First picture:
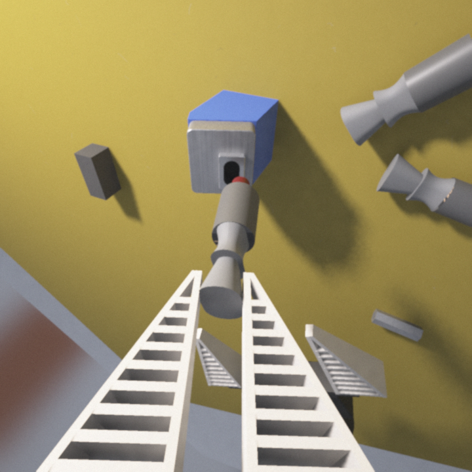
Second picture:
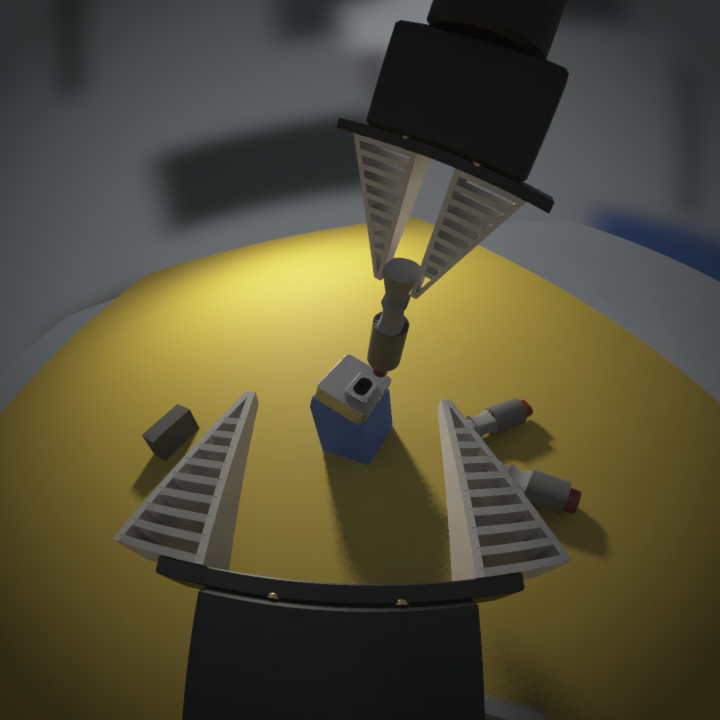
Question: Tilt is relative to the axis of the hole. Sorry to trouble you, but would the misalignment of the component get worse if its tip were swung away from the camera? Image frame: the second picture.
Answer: Yes
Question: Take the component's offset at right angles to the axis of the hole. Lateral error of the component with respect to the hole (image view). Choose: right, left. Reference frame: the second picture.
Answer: Right
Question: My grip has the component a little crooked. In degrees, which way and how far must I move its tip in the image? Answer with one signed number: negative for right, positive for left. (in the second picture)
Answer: 7°
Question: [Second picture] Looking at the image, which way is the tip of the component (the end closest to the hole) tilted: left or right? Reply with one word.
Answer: right
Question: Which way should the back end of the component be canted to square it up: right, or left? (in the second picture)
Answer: It should be canted right.
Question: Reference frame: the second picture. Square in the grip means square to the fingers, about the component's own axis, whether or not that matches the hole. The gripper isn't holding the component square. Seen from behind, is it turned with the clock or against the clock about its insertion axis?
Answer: It's turned against the clock.
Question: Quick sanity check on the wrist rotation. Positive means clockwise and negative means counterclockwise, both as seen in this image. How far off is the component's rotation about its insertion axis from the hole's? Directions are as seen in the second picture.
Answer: -11°
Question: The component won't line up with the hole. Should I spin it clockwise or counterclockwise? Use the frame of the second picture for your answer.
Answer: Spin it 11° clockwise.
